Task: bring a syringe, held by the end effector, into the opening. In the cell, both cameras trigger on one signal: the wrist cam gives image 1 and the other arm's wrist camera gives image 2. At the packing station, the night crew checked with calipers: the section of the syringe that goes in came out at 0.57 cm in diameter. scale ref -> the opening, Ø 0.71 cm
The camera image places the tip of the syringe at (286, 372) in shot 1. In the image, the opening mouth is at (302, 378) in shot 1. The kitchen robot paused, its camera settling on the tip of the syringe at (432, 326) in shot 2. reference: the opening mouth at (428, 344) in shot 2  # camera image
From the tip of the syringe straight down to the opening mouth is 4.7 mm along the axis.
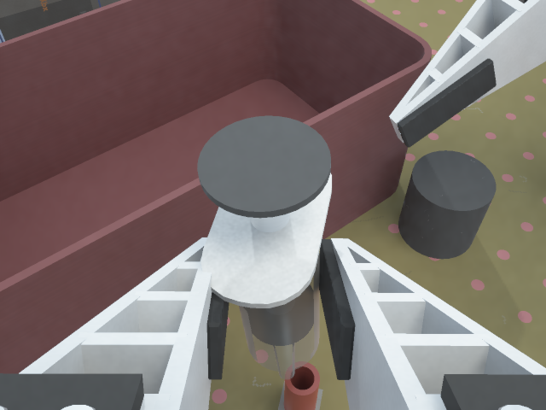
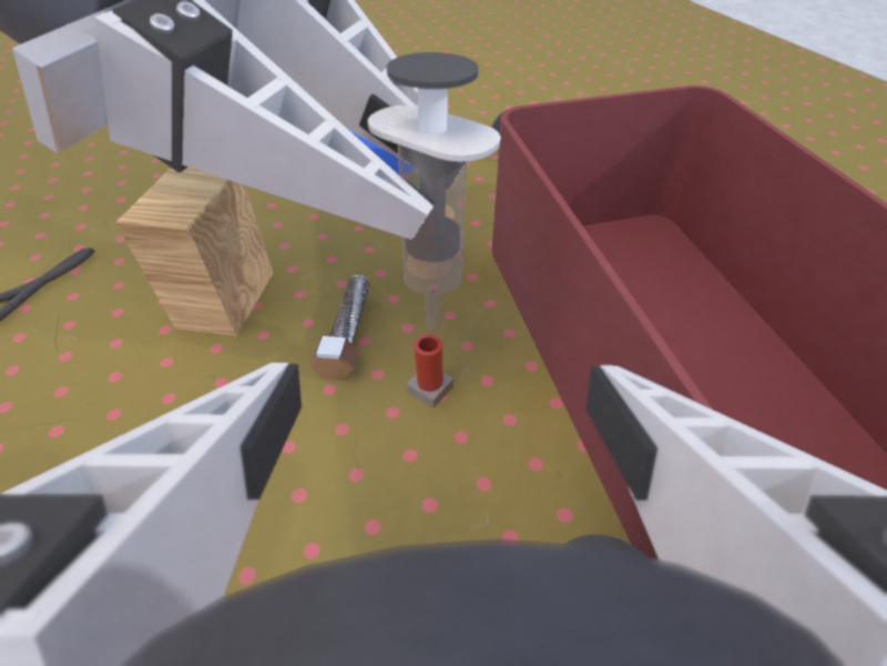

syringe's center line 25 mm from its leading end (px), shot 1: (282, 331)
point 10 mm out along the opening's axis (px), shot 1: (303, 363)
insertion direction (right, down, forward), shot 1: [0.00, 0.64, 0.76]
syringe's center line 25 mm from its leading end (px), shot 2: (432, 269)
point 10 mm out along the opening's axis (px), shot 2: (427, 325)
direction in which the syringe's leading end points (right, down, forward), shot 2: [-0.01, 0.72, 0.69]
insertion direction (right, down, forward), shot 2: [0.01, 0.68, 0.73]
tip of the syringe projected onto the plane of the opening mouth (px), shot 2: (433, 335)
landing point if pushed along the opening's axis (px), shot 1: (286, 378)
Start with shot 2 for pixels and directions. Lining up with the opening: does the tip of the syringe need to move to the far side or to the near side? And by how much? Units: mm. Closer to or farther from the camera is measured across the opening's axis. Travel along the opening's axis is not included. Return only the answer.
4.2 mm to the near side
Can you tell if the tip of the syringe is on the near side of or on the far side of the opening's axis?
far side
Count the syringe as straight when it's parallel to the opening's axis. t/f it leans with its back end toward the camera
false
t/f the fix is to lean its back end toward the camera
true
